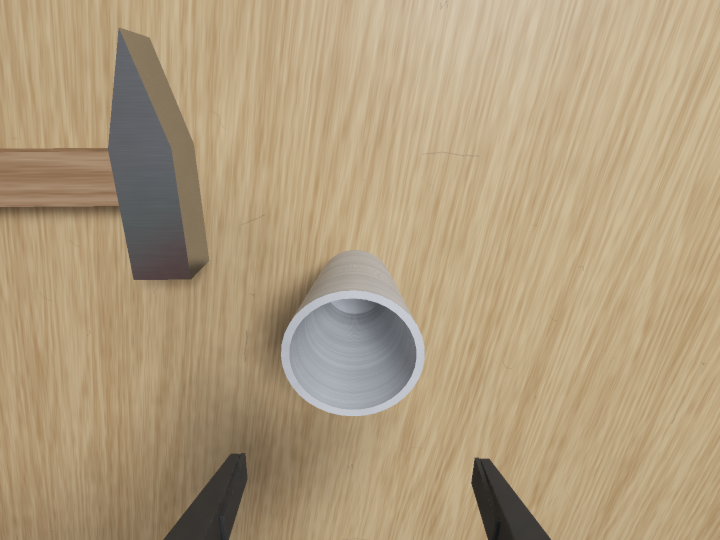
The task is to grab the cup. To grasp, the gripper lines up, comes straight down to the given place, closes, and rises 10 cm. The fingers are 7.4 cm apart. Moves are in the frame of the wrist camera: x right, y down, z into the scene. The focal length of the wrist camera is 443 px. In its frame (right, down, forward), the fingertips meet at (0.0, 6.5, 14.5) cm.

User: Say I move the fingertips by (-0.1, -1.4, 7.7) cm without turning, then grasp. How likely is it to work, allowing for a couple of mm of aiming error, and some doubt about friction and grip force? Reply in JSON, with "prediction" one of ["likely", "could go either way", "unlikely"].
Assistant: {"prediction": "could go either way"}

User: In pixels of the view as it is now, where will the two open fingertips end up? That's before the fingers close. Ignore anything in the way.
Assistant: (283, 370) and (431, 373)

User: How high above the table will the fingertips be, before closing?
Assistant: 5.8 cm

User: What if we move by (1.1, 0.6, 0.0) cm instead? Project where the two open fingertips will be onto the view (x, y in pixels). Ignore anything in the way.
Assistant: (281, 482) and (507, 486)

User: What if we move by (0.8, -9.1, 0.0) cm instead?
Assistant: (271, 188) and (496, 193)

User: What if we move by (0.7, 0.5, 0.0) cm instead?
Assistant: (267, 480) and (493, 484)

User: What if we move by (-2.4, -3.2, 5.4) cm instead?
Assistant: (224, 341) and (388, 345)

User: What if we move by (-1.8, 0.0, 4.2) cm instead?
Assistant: (229, 421) and (405, 425)

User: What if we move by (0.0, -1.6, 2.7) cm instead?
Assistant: (263, 394) and (454, 398)
